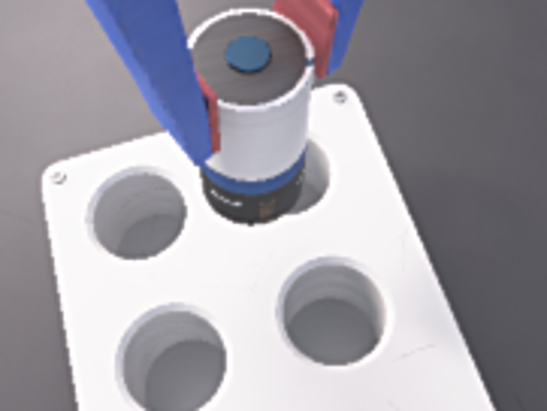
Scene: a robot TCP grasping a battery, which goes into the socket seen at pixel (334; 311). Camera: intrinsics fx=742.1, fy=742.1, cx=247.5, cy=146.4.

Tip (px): [252, 180]
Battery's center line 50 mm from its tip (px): [248, 56]
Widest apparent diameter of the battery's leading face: 101 px
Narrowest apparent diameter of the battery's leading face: 88 px
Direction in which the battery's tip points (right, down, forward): [0.02, 0.53, 0.85]
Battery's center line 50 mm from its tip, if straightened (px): [234, 67]
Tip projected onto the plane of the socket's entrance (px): [259, 229]
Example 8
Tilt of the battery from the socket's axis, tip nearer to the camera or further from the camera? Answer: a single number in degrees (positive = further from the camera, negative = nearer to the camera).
-3
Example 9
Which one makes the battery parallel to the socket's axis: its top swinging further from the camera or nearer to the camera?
Nearer
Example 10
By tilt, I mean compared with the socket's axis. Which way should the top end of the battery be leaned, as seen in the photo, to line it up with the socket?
Left
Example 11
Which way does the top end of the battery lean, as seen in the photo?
Right
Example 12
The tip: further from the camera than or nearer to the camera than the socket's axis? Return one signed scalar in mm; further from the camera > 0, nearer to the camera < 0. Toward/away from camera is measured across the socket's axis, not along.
25.2
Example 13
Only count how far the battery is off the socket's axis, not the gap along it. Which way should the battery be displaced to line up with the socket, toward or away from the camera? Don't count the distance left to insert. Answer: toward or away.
toward
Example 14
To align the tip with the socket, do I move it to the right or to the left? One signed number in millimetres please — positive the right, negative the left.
20.2
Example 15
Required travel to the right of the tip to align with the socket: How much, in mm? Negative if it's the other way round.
20.2
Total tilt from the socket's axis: 4°
